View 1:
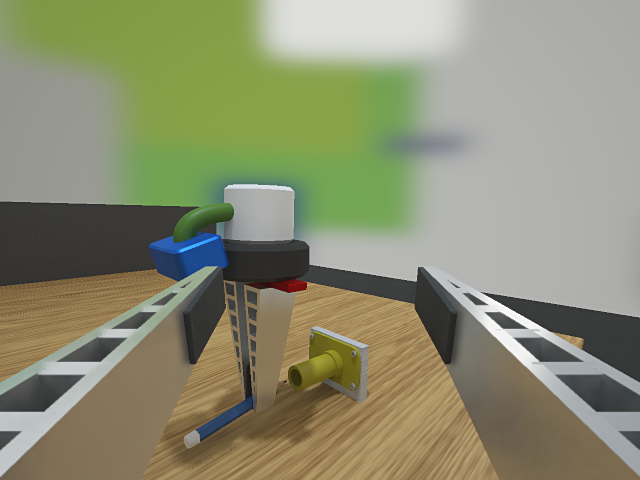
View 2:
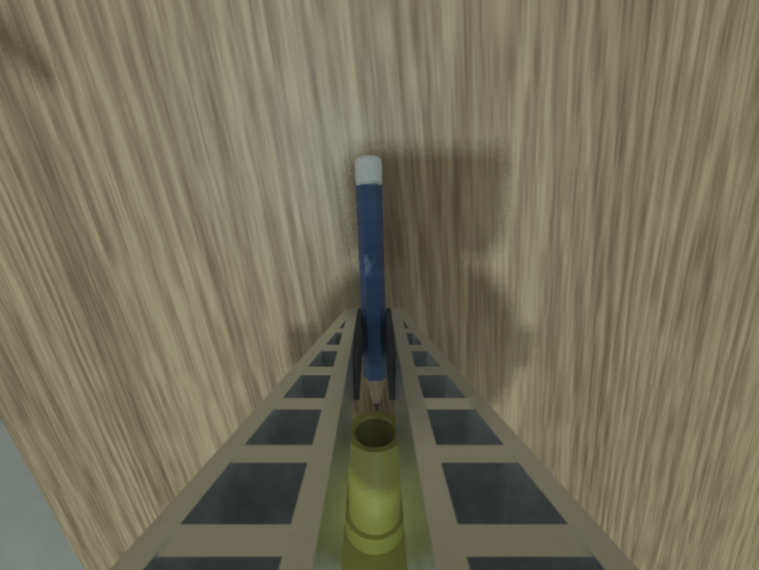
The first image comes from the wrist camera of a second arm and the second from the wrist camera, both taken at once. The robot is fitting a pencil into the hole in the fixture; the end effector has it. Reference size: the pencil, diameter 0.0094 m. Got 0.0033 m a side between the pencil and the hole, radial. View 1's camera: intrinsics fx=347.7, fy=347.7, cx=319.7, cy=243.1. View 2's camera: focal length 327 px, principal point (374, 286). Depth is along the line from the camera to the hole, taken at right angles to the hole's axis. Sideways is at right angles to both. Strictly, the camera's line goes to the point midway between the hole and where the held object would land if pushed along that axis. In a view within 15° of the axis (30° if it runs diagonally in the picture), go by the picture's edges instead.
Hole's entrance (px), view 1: (295, 378)
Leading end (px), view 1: (286, 380)
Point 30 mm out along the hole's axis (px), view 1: (268, 388)
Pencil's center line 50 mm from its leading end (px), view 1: (239, 410)
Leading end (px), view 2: (376, 410)
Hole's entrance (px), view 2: (375, 430)
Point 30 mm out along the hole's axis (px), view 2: (375, 364)
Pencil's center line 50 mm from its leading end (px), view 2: (372, 284)
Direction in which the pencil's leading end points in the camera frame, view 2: [0.03, 0.99, 0.14]
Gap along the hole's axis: 10 mm
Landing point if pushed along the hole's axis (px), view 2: (376, 430)
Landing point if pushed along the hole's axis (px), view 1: (294, 377)

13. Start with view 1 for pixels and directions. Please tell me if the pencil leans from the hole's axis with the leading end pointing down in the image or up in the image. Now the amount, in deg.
Up, 9°

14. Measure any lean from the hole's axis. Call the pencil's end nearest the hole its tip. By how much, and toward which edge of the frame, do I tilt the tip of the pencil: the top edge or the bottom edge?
9° toward the bottom edge

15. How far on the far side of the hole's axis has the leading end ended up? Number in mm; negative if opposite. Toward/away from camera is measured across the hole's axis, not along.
0

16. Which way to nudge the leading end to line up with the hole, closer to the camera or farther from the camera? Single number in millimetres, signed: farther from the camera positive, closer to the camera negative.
0
